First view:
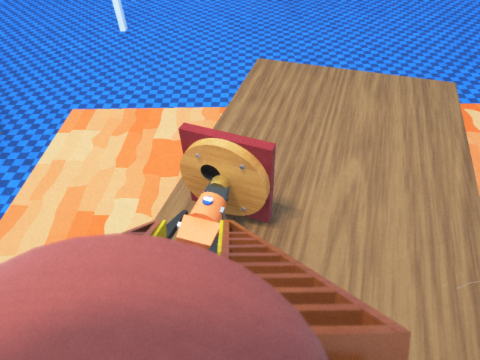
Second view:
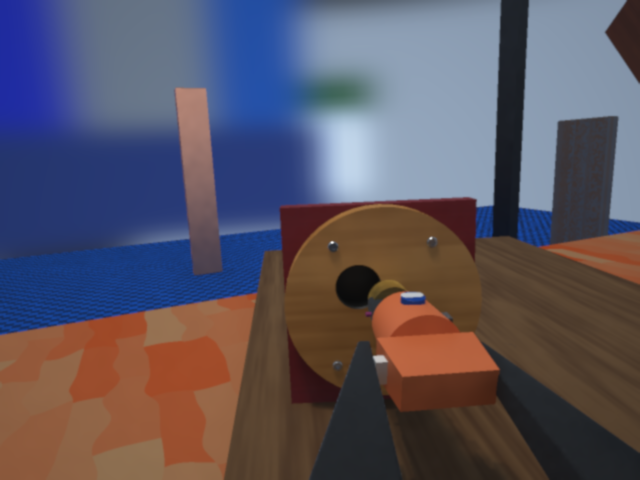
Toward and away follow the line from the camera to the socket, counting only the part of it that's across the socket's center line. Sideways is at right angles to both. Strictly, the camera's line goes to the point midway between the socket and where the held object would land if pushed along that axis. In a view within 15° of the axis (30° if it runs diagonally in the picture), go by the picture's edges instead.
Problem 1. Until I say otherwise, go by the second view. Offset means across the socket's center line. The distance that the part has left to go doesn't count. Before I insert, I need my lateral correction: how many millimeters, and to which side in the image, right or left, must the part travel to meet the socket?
8 mm, left

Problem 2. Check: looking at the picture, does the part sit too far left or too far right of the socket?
Too far right

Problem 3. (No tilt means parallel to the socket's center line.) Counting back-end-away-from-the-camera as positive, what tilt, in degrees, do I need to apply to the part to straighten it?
-6 degrees

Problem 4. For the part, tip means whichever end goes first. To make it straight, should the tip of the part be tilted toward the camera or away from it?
The tip should be tilted 6° away from the camera.

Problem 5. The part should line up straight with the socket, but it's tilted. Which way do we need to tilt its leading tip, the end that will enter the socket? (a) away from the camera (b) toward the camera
a

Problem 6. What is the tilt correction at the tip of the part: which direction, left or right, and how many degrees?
Right, 4°

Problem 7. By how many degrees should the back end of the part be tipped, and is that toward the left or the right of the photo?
4°, toward the left.

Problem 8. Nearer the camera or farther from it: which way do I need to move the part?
Nearer the camera.

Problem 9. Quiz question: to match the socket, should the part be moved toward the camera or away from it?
Toward it

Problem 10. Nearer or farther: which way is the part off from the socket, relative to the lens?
Farther
